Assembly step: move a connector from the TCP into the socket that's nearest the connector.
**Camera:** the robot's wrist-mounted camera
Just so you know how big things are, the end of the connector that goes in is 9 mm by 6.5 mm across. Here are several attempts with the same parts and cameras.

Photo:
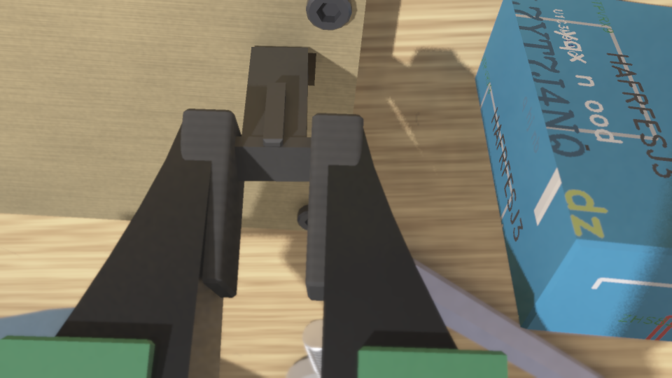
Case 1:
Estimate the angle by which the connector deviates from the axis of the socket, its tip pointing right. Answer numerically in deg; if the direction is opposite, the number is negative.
-2

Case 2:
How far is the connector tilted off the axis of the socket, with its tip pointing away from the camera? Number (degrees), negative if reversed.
0

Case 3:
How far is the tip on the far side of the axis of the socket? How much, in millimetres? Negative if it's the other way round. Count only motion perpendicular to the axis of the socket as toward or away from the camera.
-1.2

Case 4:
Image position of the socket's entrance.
(287, 68)

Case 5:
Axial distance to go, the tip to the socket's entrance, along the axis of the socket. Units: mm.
0.3 mm

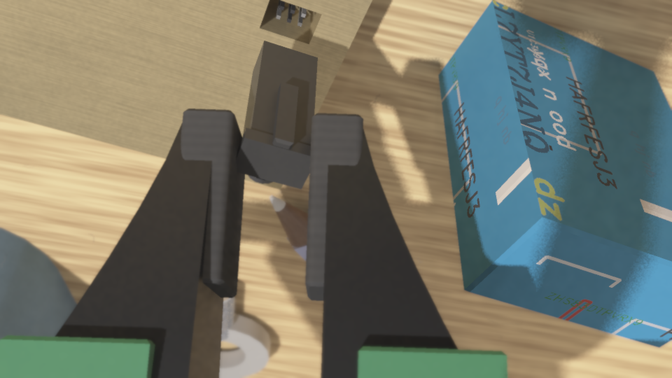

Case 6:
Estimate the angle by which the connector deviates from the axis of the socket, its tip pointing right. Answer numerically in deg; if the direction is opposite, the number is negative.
0

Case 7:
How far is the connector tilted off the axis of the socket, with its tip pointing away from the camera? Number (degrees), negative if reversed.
0

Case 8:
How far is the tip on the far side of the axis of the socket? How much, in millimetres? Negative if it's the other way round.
-0.1

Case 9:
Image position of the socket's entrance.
(290, 21)

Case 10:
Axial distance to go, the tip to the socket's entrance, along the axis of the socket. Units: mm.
12.0 mm

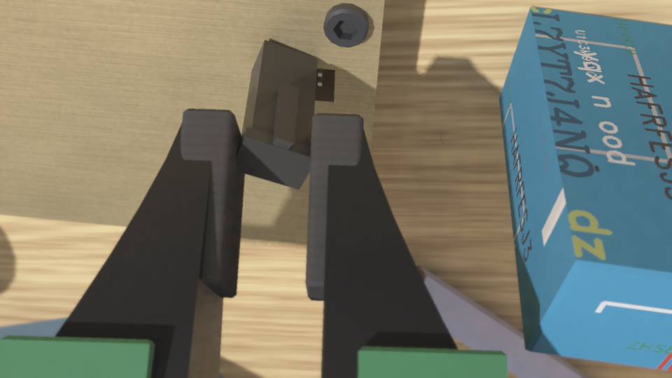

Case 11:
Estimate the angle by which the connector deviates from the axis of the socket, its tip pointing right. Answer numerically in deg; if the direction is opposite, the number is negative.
-5

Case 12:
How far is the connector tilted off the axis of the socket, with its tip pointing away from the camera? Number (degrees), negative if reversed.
-1

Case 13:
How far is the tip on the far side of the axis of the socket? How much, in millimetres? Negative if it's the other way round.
-3.5

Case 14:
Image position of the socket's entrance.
(307, 84)

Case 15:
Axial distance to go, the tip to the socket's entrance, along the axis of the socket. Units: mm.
0.5 mm

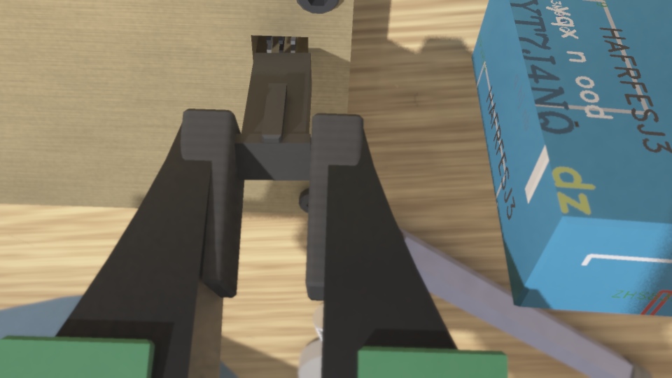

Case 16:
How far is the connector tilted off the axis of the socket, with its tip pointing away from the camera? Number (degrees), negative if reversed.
6

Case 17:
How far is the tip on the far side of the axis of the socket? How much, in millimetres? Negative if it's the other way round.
1.1

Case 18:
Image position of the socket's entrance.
(280, 52)

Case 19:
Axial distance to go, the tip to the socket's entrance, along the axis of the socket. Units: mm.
2.6 mm

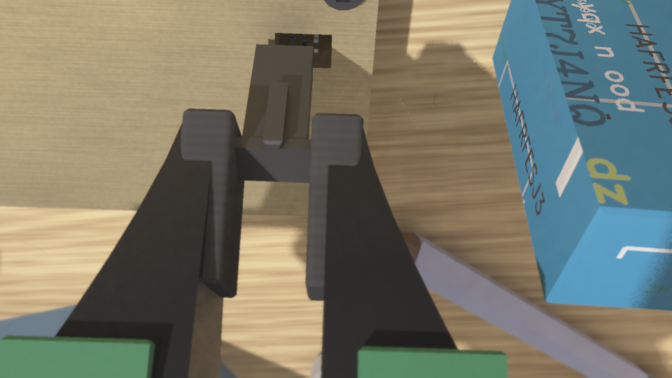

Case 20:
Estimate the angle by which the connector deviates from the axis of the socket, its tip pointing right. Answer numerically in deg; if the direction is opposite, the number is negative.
0

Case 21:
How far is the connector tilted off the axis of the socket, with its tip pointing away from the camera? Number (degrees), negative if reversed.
-2

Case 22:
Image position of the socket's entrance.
(303, 50)

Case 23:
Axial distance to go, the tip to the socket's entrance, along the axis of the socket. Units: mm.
2.6 mm

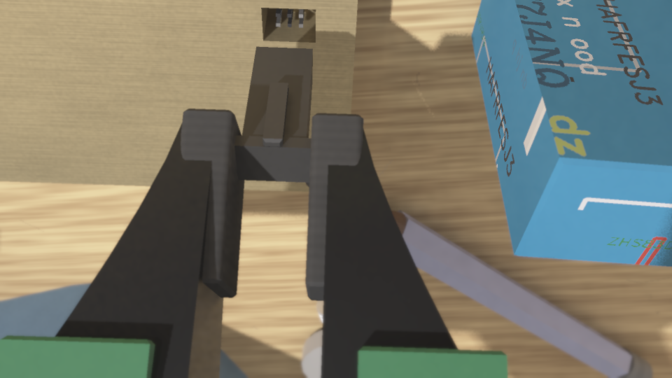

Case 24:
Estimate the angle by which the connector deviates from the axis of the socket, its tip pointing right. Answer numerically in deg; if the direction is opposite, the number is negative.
0

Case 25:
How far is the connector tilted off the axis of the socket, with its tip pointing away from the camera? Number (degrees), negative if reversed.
-1

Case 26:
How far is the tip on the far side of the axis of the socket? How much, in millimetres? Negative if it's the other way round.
0.0

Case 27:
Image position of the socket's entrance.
(288, 25)

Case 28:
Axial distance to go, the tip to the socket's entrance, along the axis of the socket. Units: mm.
10.5 mm

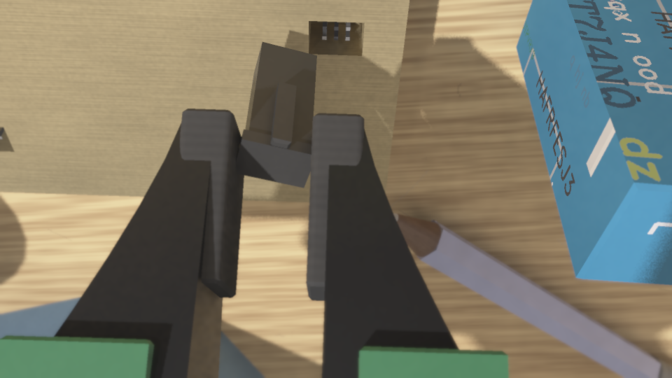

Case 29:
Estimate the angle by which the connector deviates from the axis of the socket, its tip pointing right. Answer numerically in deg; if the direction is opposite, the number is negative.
0

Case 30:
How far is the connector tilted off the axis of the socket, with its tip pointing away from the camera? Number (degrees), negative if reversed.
0

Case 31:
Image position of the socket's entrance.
(336, 38)

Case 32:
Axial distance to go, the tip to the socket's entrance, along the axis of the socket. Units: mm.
6.9 mm

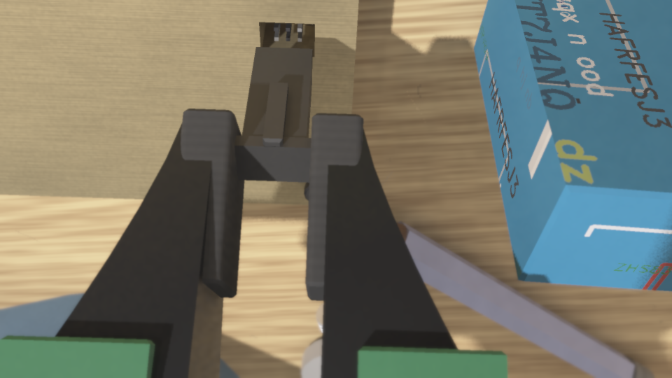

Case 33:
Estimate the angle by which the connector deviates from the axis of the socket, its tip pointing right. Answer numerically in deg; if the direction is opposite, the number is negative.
0

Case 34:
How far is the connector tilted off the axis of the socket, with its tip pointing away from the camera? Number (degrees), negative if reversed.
0

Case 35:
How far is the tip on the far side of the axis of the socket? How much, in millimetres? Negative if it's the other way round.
0.0

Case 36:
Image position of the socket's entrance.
(287, 39)

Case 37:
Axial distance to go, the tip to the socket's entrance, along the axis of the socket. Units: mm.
6.3 mm
